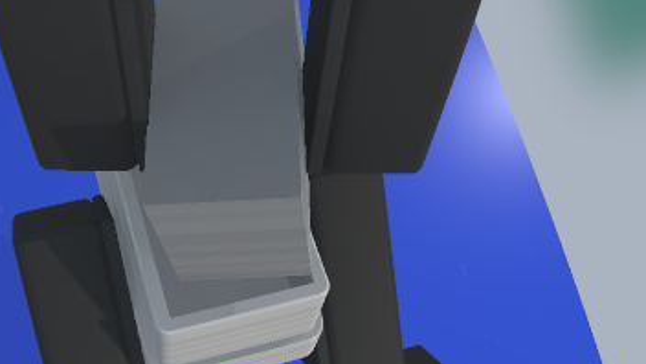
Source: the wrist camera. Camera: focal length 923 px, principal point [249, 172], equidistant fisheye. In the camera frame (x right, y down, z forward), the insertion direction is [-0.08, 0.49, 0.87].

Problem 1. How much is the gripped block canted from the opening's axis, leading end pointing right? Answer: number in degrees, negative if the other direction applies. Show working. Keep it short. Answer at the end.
Leading end at [245, 158]
20 mm back along its center line: [227, 84]
If it were straight, that would be at [257, 79]
The difference has a component of 29.1 px left
At about 7.77 px/mm, that's 29.1 / 7.77 = 3.7 mm
Its back end leans asin(3.7 / 20) = 11° that way, so its leading end points right
Answer: 11

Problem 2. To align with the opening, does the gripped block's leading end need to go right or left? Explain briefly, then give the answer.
Leading end at [245, 158], opening at [204, 178]
Gap along the axis ≈ 2.5 mm
Pushed straight in, it lands at [243, 167]
Its miss has a component of 37.4 px right
Scale that way ≈ 6.72 px/mm
Offset = 37.4 / 6.72 = 5.6 mm
Answer: left

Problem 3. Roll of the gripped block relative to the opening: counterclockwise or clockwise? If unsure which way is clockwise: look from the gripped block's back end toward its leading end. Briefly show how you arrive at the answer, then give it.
Across its leading end, its midline runs from [183, 161] to [307, 155]
Matched to the opening, that would run from [185, 177] to [304, 139]
So it's rolled about 17° clockwise
Answer: clockwise

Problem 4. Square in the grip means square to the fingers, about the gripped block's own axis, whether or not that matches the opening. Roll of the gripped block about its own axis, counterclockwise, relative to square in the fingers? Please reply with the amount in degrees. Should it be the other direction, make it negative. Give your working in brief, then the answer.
Across its leading end, its midline runs from [183, 161] to [307, 155]
Square in the fingers, that would run from [183, 161] to [307, 155]
So it's rolled about 0°
Answer: 0

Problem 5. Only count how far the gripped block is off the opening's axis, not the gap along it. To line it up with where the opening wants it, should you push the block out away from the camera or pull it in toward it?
Pull in

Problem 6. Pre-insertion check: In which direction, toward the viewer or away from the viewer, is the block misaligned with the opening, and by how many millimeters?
Away from the viewer, 2.7 mm

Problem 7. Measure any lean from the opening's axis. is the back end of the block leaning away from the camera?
no

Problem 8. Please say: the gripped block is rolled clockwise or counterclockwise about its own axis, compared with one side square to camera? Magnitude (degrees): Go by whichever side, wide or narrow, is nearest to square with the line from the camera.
clockwise, 12 degrees
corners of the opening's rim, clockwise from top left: [107, 84], [234, 58], [314, 282], [170, 318]
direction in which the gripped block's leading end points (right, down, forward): [0.11, 0.46, 0.88]
